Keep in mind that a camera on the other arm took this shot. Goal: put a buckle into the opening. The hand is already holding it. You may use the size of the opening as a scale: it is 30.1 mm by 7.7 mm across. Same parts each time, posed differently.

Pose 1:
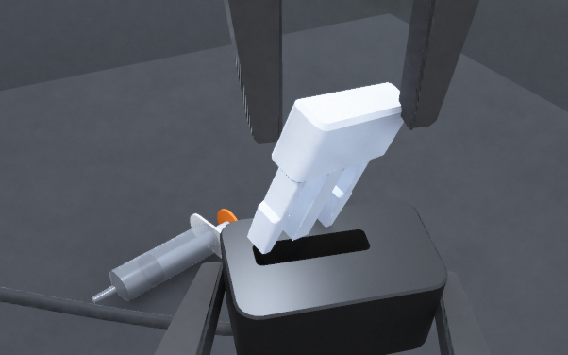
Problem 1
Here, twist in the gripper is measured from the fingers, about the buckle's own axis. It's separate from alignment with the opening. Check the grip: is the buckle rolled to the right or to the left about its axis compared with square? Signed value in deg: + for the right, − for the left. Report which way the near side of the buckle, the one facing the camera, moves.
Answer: 29

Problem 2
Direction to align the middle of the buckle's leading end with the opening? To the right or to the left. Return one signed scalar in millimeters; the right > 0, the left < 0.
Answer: 5

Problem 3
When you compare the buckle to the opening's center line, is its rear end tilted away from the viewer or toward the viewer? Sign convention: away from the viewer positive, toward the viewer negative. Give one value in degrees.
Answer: 2
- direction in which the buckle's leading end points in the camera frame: [-0.42, 0.61, 0.67]

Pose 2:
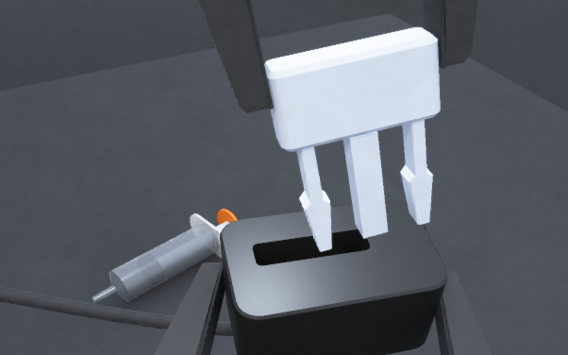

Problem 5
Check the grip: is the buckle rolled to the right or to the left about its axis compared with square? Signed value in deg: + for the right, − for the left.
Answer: 0

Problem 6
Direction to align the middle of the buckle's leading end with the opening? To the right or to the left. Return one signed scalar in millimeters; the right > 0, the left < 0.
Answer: -14

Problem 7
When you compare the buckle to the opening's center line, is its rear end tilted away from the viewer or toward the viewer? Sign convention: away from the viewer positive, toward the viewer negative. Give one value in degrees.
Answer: 11
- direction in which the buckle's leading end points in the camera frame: [0.13, 0.78, 0.61]
